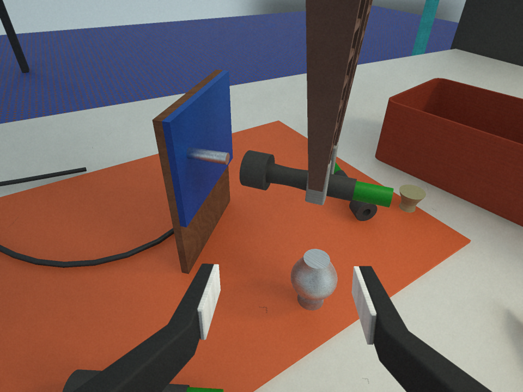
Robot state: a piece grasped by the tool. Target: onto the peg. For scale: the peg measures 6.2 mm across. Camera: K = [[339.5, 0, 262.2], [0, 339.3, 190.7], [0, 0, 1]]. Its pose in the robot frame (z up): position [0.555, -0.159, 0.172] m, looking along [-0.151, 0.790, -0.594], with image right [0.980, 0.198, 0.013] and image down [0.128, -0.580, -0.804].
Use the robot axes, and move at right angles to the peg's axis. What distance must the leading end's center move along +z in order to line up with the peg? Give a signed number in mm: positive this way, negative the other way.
-2
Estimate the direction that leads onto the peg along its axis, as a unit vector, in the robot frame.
[-1.00, 0.07, 0.00]
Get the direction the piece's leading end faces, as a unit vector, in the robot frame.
[-0.99, 0.15, 0.00]
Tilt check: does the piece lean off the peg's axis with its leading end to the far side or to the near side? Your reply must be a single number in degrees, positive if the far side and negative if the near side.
4
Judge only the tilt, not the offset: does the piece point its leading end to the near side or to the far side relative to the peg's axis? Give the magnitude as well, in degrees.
Far side, 4 degrees
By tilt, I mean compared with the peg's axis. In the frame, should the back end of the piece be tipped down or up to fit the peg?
up
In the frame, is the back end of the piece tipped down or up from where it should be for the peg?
down
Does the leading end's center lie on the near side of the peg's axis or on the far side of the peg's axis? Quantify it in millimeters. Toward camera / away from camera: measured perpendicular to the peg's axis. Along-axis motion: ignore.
Near side, 7 mm
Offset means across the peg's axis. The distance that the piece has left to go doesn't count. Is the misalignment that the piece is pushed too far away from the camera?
No
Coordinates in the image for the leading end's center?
[246, 167]
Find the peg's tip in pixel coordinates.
[227, 158]
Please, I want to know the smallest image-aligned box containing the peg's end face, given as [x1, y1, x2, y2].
[225, 152, 229, 164]
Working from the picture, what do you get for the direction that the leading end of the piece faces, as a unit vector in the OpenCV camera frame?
[-0.94, -0.21, 0.27]
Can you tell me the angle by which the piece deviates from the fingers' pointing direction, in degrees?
90 degrees
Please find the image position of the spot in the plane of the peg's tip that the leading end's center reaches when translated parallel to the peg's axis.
[221, 163]
